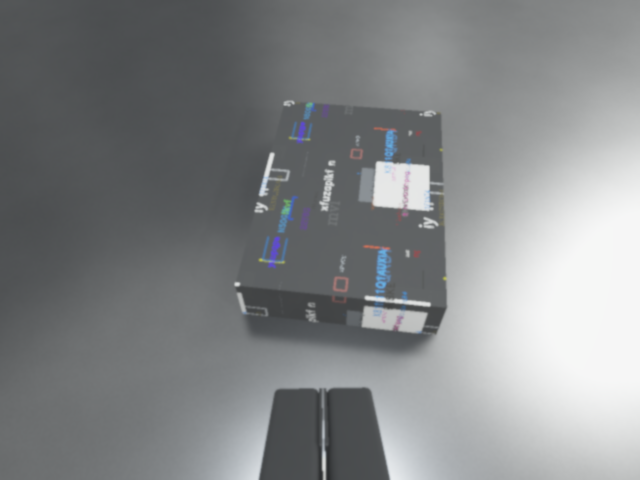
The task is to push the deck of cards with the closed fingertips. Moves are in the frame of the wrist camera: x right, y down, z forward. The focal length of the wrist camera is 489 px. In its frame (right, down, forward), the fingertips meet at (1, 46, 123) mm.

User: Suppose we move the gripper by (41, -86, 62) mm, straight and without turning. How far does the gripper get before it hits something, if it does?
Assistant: About 30 mm
